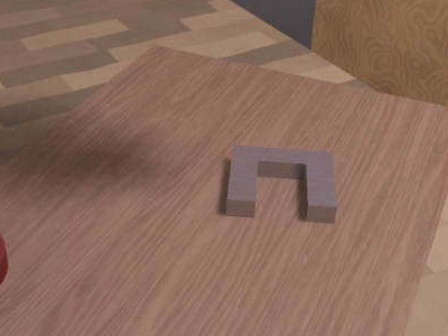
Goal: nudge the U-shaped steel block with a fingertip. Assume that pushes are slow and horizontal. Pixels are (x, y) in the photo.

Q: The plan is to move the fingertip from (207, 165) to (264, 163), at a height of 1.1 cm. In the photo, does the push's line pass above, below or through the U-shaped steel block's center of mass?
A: Above it

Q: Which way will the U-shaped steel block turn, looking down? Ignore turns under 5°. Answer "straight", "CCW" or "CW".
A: CW
